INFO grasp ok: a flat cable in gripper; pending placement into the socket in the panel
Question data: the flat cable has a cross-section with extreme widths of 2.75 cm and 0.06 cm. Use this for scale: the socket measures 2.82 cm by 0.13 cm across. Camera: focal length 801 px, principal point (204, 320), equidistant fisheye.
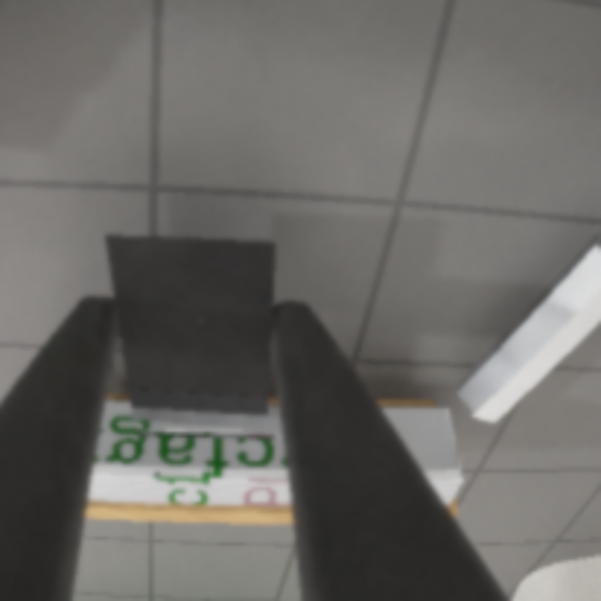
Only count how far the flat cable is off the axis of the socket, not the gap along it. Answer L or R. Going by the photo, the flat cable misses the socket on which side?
L

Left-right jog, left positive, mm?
-1.8 mm

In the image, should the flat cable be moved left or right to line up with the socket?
Right

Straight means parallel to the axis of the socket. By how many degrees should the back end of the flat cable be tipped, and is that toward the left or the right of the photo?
3°, toward the right.

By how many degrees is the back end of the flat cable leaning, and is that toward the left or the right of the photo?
3°, toward the left.

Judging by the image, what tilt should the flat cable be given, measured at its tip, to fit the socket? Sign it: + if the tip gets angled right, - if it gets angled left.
-3°

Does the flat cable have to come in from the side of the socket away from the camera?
Yes

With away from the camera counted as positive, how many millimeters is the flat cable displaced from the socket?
1.4 mm

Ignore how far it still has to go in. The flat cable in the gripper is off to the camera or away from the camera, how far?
Away from the camera, 1.4 mm.

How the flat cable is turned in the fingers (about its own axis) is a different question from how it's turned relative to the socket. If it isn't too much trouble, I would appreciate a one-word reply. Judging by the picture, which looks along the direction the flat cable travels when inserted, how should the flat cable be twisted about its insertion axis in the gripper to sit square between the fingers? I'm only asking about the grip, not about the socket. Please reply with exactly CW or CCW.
CCW

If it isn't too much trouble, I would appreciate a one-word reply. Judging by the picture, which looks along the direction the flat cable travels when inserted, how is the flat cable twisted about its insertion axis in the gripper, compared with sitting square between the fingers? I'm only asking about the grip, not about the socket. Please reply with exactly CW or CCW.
CW

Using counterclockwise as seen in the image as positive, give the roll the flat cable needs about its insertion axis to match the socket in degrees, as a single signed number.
5

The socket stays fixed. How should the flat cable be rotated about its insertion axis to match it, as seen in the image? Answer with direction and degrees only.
counterclockwise 5 degrees
